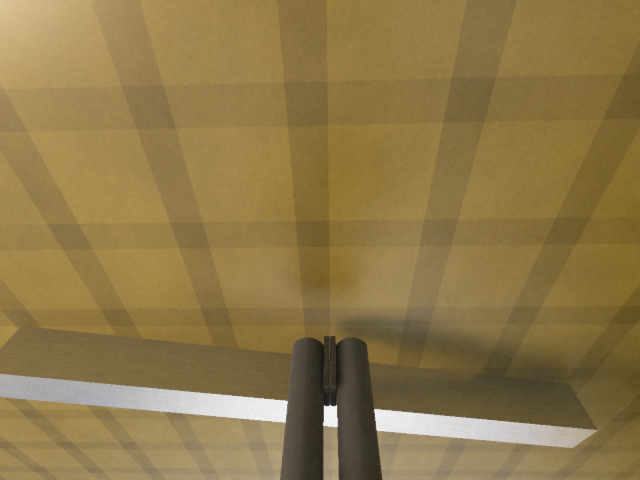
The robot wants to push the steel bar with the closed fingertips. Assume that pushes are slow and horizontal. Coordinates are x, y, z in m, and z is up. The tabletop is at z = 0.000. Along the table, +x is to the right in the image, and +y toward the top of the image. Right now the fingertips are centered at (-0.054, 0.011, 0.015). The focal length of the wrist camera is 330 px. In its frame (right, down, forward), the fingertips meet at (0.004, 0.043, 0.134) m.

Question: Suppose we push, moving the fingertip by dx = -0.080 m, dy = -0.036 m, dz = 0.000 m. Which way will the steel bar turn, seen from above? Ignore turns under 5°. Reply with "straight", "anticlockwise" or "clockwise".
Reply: anticlockwise

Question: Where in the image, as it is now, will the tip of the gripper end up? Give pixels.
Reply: (158, 389)

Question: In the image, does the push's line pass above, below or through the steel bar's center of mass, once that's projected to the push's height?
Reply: Above it

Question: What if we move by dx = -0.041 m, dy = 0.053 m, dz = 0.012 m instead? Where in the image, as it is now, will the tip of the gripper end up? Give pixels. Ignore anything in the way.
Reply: (186, 264)
